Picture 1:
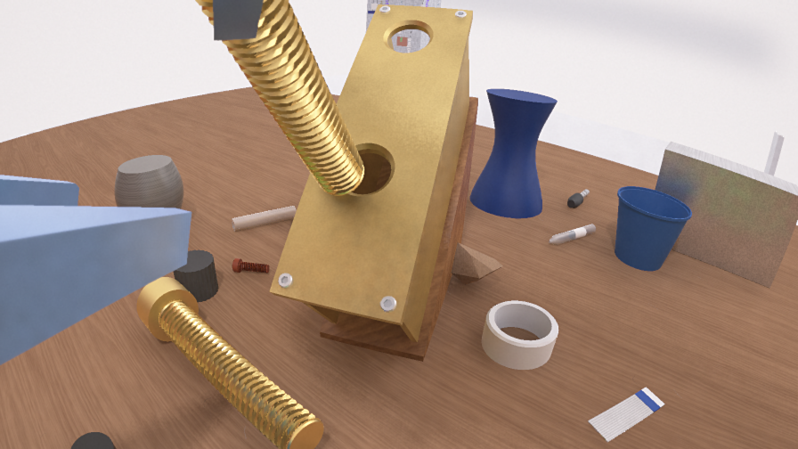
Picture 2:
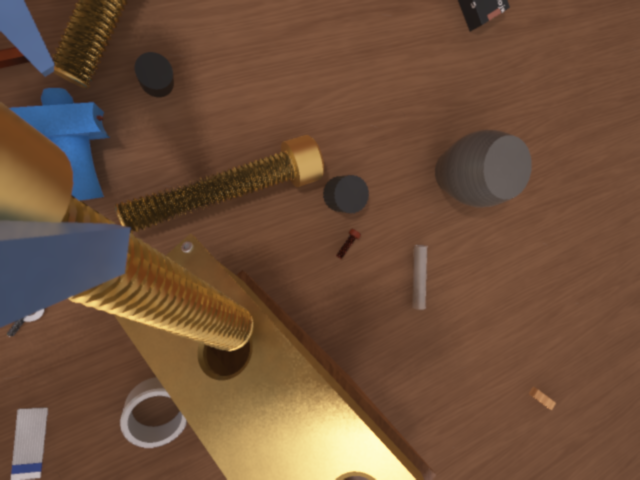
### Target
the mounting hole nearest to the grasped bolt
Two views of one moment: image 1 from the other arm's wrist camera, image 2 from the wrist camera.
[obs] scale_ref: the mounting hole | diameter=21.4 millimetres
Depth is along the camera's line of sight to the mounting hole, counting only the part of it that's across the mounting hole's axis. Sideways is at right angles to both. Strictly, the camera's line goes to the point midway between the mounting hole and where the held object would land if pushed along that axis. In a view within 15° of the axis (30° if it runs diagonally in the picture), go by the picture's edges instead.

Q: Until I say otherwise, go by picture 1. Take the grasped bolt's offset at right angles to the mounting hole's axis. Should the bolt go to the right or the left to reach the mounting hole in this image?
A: The right
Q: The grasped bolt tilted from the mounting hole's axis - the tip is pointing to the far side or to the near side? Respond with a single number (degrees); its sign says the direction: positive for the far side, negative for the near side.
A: 1
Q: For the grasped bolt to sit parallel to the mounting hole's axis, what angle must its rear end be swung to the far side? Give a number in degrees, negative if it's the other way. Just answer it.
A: 1
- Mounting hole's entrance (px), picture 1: (364, 168)
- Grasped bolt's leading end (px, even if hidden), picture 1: (341, 174)
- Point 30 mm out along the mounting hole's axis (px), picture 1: (346, 124)
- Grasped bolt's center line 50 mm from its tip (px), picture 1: (299, 99)
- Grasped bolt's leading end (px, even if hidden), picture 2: (232, 327)
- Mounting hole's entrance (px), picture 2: (224, 349)
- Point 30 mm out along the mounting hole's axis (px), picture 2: (191, 340)
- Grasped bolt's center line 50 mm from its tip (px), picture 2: (170, 298)
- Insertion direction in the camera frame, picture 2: [0.15, 0.38, 0.91]
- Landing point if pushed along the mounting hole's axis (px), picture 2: (233, 328)
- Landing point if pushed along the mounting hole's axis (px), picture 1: (341, 175)
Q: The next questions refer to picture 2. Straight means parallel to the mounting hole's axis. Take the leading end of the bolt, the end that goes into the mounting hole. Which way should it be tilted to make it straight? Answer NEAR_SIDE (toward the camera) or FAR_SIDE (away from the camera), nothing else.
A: FAR_SIDE
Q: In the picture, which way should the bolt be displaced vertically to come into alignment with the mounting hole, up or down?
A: Down
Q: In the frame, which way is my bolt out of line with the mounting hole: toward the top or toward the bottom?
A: top
